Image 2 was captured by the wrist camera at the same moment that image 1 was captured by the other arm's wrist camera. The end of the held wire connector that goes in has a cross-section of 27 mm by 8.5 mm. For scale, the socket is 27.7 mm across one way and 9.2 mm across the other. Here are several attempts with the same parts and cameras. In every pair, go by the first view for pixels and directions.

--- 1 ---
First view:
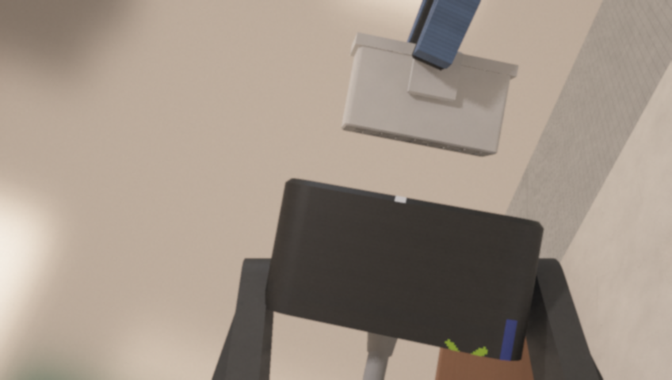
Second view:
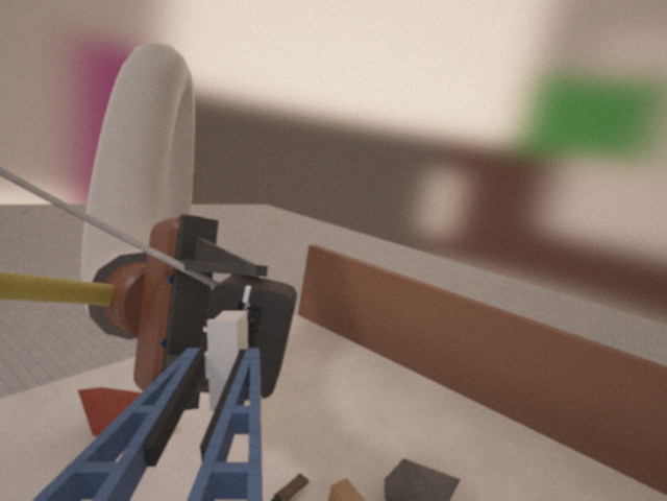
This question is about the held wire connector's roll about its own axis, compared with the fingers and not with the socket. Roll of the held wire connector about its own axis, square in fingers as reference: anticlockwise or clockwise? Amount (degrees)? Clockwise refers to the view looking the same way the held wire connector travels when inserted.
0.0°

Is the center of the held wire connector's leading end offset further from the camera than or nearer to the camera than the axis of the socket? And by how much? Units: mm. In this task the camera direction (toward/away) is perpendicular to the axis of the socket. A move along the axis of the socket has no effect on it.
0 mm

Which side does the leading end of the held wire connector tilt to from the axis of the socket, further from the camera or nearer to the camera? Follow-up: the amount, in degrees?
0.0°

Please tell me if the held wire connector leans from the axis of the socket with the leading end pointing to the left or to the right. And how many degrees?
0.0°

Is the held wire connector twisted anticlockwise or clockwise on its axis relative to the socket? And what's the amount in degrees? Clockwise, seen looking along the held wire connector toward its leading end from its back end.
Anticlockwise, 12.8°

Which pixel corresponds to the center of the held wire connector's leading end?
x=417, y=141

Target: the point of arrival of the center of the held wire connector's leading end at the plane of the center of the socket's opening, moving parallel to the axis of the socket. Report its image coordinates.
x=406, y=200

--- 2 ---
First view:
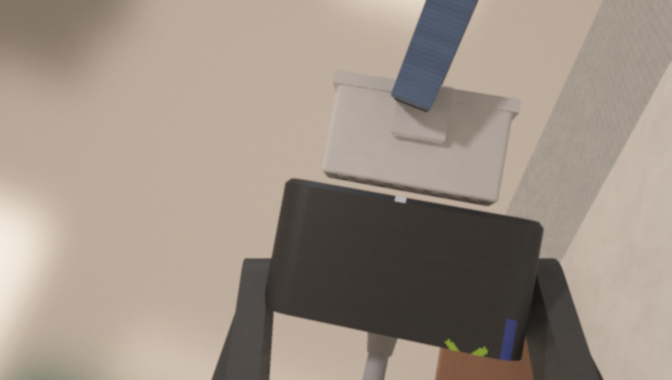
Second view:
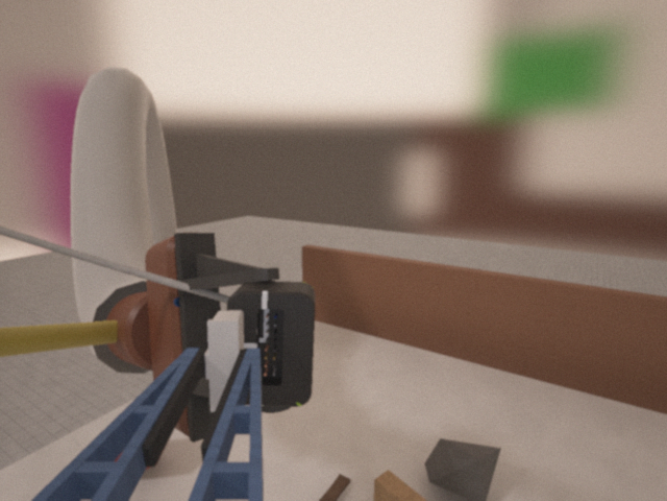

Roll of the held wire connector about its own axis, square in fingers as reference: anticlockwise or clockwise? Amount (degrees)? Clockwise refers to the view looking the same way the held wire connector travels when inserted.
0.0°

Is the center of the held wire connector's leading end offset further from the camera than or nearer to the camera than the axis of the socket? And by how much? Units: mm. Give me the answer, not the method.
Nearer, 13 mm

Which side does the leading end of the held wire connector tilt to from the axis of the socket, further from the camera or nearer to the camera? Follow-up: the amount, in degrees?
Nearer, 3.6°

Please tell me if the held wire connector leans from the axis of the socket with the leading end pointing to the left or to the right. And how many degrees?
Left, 0.1°

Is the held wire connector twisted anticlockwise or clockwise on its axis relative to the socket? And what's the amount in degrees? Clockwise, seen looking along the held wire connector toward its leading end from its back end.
Anticlockwise, 2.4°

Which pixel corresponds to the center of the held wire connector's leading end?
x=407, y=189

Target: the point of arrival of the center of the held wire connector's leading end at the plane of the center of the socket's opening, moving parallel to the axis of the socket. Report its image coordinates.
x=406, y=197

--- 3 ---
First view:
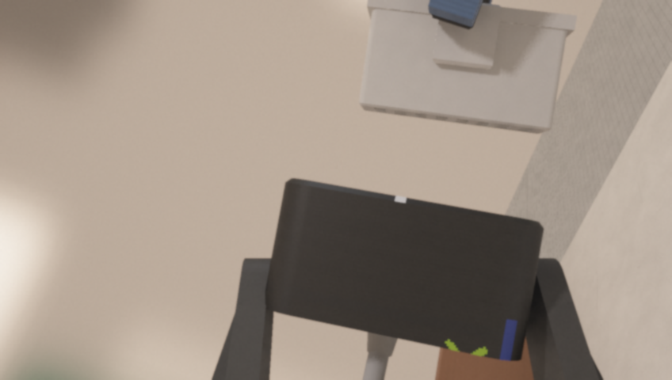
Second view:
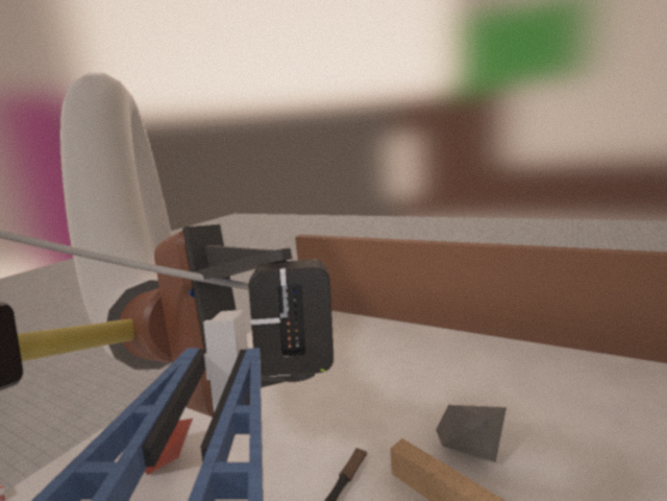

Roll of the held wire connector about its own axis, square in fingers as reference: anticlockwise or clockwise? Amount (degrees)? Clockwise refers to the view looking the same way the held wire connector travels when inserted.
Anticlockwise, 4.6°

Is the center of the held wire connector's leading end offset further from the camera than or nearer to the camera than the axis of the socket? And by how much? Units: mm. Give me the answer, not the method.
Nearer, 19 mm

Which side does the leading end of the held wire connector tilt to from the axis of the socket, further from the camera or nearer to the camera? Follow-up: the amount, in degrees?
Further, 4.5°

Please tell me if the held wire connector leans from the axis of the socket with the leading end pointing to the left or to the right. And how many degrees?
Right, 1.5°

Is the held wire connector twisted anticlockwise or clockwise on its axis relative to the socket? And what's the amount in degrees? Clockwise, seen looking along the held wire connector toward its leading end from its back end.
Anticlockwise, 1.8°

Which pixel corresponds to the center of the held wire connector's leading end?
x=451, y=119

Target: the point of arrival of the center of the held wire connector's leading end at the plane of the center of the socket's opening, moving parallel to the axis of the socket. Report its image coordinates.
x=436, y=201

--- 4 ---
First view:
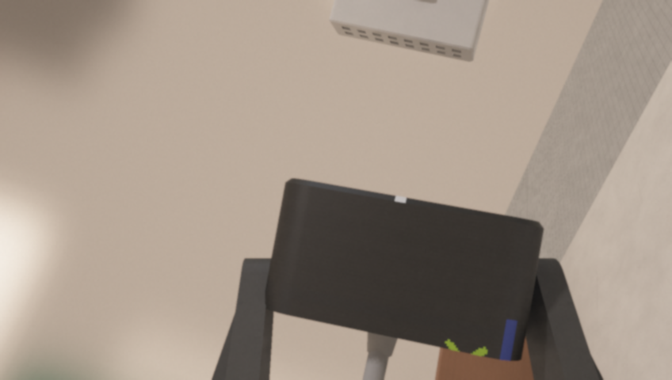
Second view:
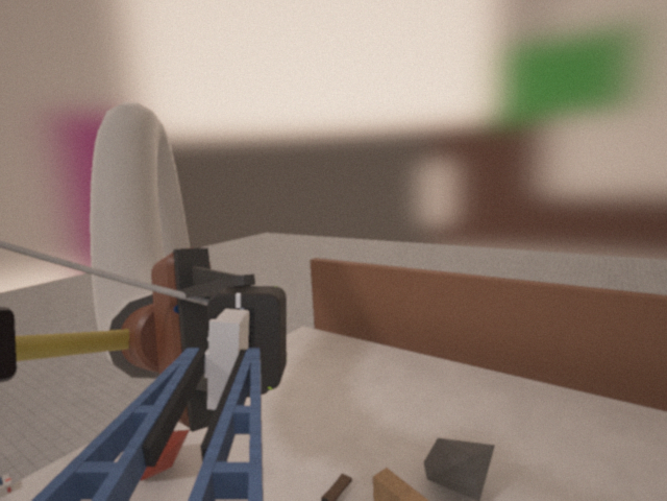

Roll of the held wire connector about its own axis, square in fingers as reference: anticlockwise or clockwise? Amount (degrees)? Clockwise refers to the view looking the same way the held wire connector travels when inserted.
Clockwise, 3.9°

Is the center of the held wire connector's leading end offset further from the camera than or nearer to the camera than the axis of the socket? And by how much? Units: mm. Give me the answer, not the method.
Further, 4 mm

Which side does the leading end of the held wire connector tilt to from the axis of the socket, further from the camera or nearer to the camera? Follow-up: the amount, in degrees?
Further, 0.5°

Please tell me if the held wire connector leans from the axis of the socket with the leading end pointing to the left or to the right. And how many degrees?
Left, 4.7°

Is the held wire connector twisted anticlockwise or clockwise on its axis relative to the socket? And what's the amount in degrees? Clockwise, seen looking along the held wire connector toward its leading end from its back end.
Clockwise, 3.9°

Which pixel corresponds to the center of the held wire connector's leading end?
x=401, y=41

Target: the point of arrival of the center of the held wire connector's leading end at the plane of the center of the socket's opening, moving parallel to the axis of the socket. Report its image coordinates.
x=373, y=195
